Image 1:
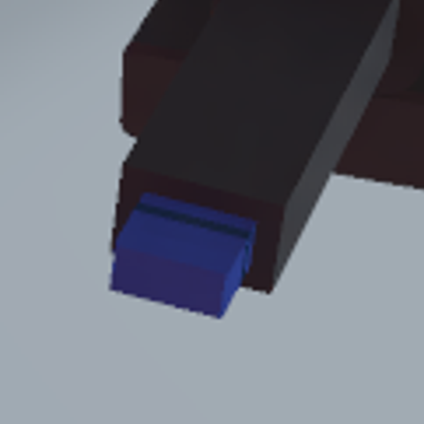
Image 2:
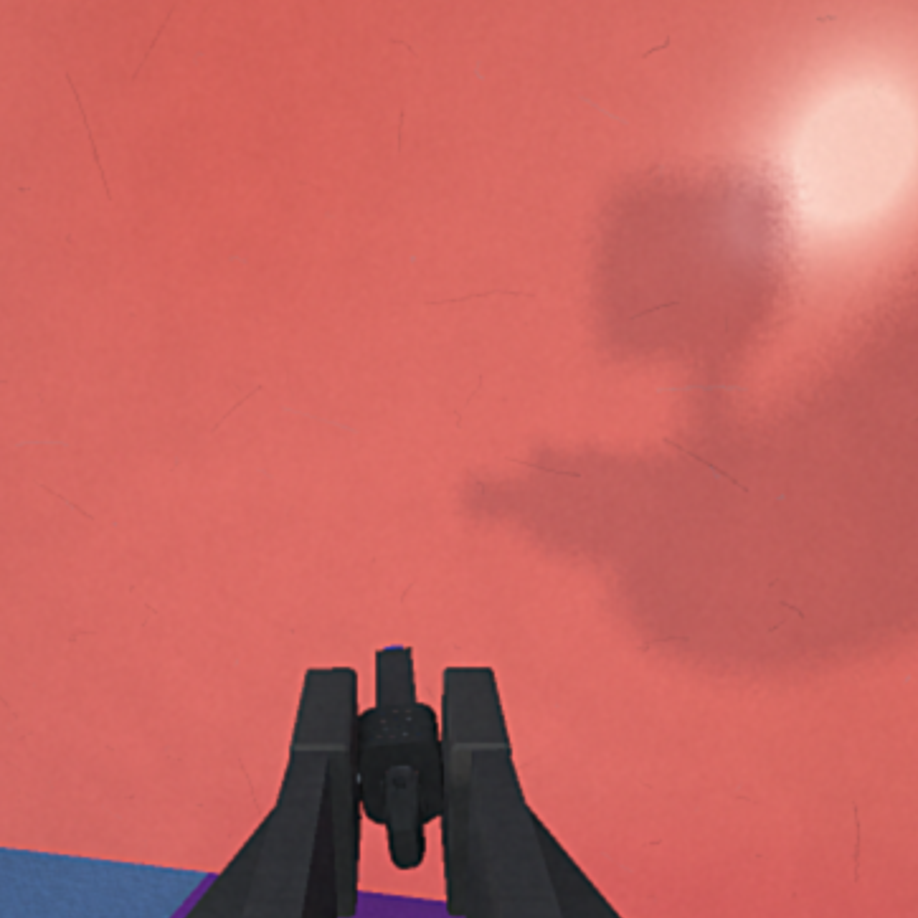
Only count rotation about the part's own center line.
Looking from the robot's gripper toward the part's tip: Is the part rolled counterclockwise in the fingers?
yes
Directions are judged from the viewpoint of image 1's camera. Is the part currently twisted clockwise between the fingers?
yes
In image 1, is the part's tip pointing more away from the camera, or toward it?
toward
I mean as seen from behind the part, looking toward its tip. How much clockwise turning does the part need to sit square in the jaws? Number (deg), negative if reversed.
5.1
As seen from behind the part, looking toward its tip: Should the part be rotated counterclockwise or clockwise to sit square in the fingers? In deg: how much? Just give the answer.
5.1° clockwise
